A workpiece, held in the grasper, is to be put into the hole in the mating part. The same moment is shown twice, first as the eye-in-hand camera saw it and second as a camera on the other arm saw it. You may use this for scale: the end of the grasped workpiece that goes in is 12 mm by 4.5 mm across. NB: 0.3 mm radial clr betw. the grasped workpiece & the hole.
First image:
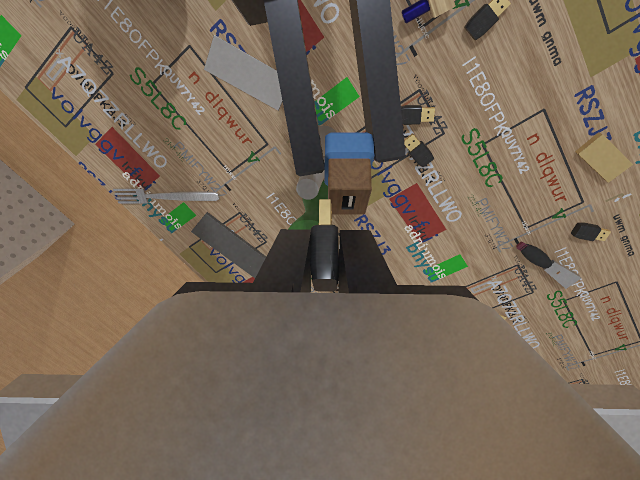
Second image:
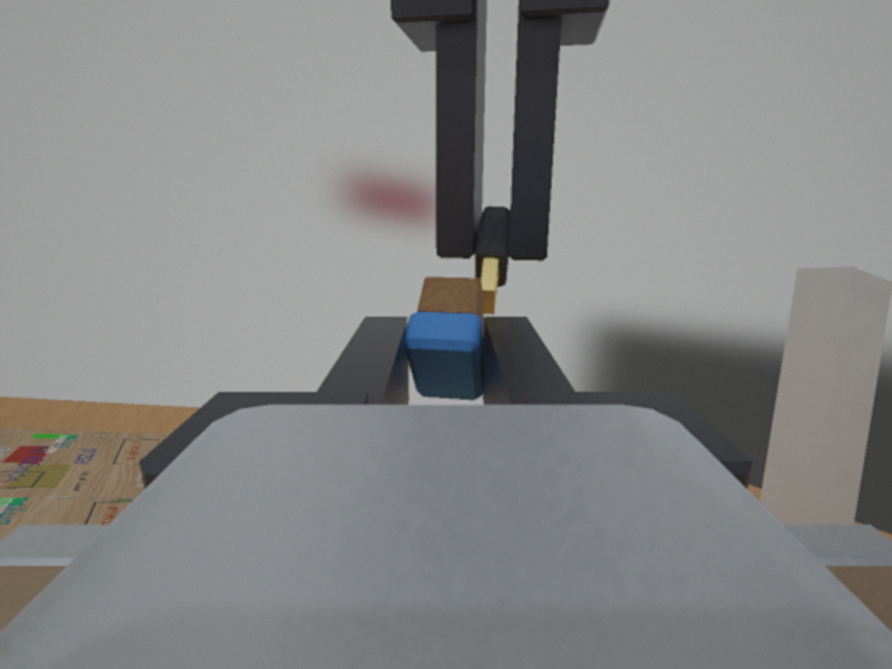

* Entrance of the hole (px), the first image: [348, 203]
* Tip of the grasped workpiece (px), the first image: [325, 207]
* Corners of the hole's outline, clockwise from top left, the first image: [342, 195], [356, 196], [353, 209], [341, 209]
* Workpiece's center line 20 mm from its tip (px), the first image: [325, 253]
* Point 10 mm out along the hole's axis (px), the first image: [348, 226]
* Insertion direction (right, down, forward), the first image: [0.01, -0.94, 0.33]
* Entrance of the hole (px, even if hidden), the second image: [456, 304]
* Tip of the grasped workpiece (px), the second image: [487, 303]
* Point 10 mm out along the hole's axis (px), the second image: [460, 280]
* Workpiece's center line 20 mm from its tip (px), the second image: [493, 251]
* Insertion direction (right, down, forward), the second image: [-0.14, 0.78, -0.61]
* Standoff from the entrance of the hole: 1.6 mm
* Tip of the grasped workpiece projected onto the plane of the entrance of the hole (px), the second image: [486, 307]
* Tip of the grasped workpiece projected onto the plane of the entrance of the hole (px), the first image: [325, 203]
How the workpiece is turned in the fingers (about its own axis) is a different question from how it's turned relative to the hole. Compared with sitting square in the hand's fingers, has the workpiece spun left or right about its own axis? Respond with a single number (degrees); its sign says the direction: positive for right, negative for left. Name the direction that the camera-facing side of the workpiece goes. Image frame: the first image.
-3
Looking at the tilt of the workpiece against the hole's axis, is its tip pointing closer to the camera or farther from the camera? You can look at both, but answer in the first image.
Farther
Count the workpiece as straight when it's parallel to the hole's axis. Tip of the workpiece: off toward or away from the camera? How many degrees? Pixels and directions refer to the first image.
Away, 6°
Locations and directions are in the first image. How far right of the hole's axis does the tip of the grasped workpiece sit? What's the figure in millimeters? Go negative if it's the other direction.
-9.0
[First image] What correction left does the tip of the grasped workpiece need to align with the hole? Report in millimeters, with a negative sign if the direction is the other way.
-9.0
